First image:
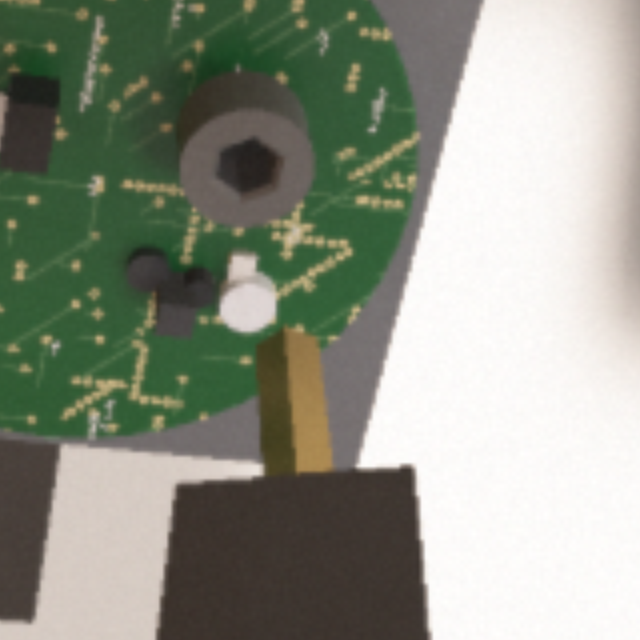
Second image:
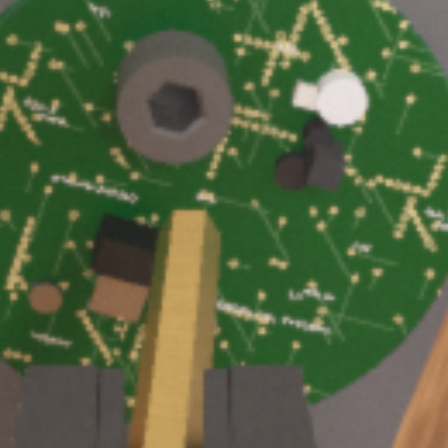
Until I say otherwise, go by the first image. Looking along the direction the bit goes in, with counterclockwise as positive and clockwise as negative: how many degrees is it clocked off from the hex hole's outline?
18°
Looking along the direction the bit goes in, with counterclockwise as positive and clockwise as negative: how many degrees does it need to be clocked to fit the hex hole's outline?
-18°
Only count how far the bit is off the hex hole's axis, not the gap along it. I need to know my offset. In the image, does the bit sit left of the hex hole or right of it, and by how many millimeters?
Right of it, 1.5 mm
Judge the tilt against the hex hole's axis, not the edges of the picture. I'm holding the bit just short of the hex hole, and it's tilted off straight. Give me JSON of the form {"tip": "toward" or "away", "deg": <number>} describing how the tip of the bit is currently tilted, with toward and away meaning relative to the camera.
{"tip": "away", "deg": 6}
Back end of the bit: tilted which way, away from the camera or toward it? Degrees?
Toward the camera, 6°
